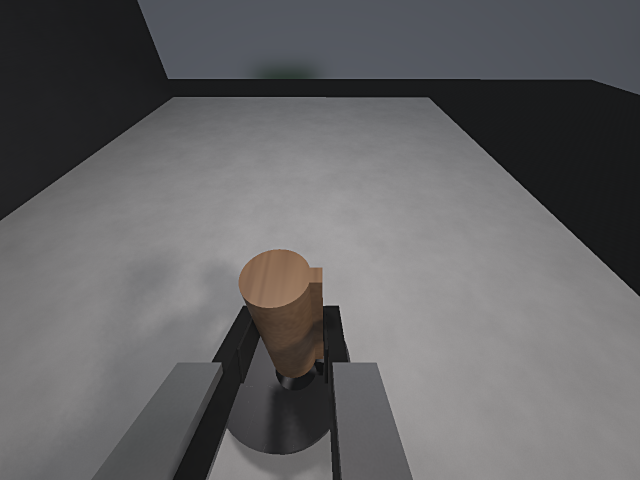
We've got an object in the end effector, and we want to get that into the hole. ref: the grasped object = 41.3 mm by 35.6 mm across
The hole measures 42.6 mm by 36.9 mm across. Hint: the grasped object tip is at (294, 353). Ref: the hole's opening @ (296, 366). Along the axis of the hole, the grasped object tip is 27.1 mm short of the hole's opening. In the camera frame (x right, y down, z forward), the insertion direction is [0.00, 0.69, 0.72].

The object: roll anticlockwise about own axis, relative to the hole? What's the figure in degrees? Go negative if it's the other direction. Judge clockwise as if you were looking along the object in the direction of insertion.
5

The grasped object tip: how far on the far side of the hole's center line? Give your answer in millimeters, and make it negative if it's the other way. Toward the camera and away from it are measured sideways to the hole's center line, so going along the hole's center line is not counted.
2.2

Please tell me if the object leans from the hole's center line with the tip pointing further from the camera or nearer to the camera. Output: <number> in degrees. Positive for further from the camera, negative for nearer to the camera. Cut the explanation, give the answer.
-2

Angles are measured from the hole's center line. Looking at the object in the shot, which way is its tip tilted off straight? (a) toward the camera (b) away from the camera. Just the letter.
a
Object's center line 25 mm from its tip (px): (291, 340)
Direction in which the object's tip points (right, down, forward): [0.02, 0.71, 0.70]
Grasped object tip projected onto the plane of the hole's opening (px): (296, 363)
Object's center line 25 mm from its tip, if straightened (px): (292, 341)
